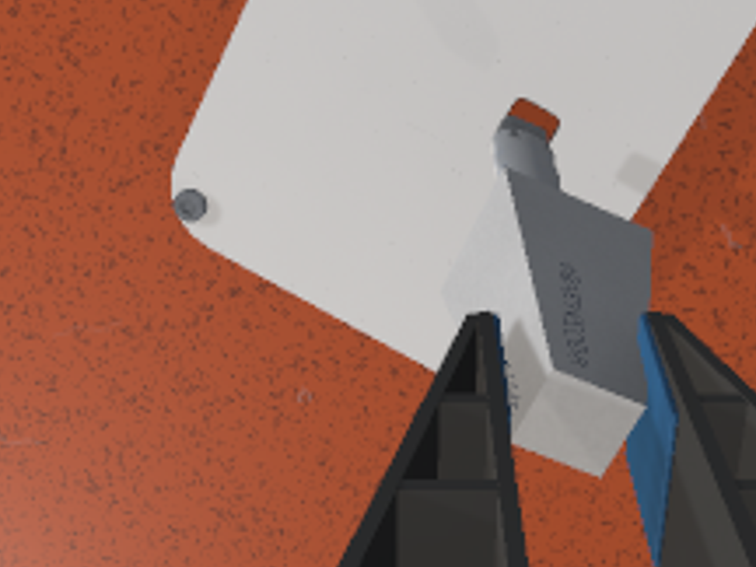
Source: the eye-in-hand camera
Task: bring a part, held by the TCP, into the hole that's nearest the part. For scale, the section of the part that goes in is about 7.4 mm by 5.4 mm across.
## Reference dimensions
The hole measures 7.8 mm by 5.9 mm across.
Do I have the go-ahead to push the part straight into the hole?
Not yet. Tilt the part's tail end 8° left and 7° up in the image, pivoting on its leading end. Roll it 3° clockwise, as seen from its tail end. Move the part 1.2 mm right. Then push it straight in.
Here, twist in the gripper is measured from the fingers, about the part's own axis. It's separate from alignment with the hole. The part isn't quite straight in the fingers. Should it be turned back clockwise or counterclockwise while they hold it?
It should be turned back counterclockwise, 24 degrees.
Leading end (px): (519, 136)
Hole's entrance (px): (531, 124)
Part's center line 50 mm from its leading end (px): (548, 280)
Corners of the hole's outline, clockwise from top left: (519, 96), (561, 120), (542, 152), (500, 128)
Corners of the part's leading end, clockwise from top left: (506, 111), (549, 130), (532, 161), (490, 142)
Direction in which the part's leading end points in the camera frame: [0.00, -0.53, 0.85]
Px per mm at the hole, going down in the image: 6.3
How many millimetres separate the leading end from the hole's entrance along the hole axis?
Hard to tell from nearly end-on: roughly 3 to 26 mm. A look from the side would settle it.
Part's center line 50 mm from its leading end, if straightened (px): (495, 233)
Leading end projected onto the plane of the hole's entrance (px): (523, 121)
